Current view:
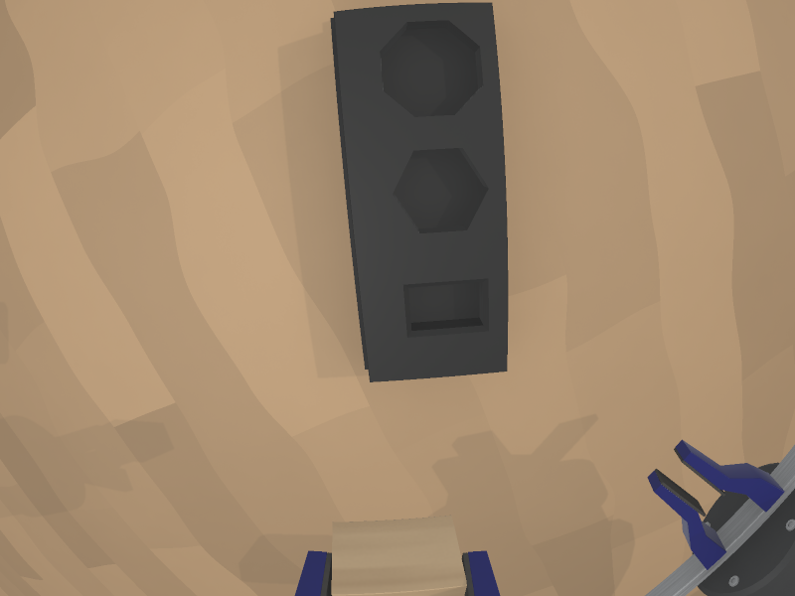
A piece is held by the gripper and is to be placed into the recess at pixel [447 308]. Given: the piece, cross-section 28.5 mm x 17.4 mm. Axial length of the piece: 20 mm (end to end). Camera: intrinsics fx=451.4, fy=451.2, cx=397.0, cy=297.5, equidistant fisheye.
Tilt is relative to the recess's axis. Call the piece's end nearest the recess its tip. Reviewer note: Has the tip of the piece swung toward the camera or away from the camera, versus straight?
The tip has swung 7° toward the camera.

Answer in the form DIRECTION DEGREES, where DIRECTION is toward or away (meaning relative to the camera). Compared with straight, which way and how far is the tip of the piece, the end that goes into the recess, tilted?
toward 7

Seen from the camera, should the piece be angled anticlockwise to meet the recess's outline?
Yes

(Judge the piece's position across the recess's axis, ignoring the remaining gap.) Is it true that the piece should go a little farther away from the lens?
No

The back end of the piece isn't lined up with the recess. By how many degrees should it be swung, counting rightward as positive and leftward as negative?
-4°

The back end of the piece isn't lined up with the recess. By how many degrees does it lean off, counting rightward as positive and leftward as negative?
+4°

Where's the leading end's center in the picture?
(392, 539)

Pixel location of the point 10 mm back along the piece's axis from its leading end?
(395, 572)

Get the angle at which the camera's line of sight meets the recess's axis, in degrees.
21 degrees

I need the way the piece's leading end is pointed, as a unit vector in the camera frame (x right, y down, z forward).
[-0.09, -0.42, 0.91]

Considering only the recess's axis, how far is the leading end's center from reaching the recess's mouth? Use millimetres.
92 mm

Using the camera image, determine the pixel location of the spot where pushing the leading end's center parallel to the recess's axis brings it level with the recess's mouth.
(394, 372)
